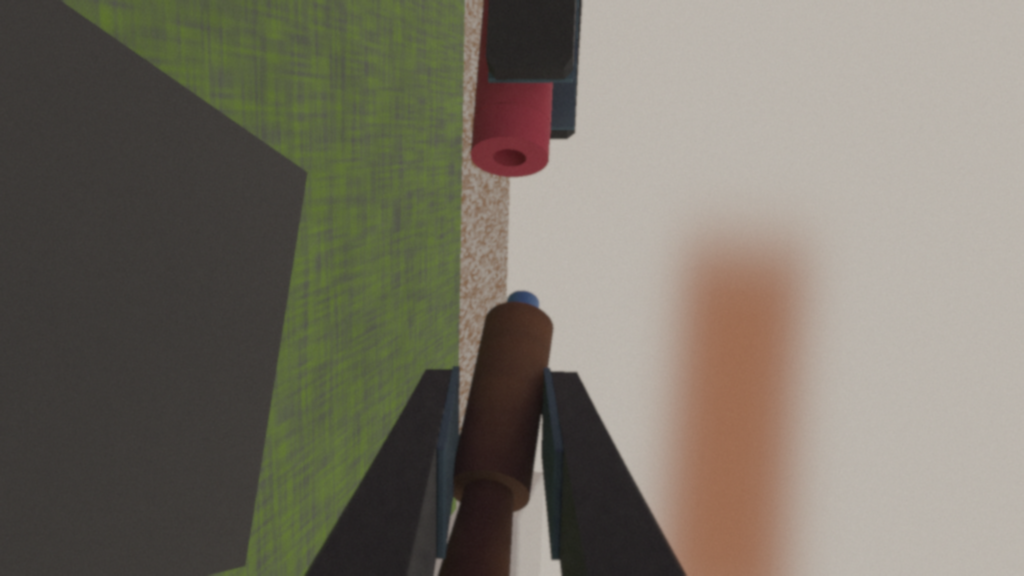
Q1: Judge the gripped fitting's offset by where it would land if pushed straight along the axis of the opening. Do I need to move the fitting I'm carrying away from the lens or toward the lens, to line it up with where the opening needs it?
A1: I need to move it toward the lens.
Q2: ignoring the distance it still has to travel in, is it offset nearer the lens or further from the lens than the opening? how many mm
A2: further from the lens, 5 mm
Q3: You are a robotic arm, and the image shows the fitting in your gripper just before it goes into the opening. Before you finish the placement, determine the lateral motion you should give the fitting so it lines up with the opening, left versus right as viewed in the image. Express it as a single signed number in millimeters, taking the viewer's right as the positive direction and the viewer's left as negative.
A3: -4 mm
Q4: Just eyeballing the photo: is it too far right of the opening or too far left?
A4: It's too far right.
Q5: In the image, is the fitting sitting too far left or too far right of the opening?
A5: Right
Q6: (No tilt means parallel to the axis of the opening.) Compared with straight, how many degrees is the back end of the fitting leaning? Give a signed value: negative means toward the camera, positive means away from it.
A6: -22°
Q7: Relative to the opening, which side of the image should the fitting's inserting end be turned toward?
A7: Left
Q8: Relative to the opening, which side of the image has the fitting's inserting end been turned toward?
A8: Right
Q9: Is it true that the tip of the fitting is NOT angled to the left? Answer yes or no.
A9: yes
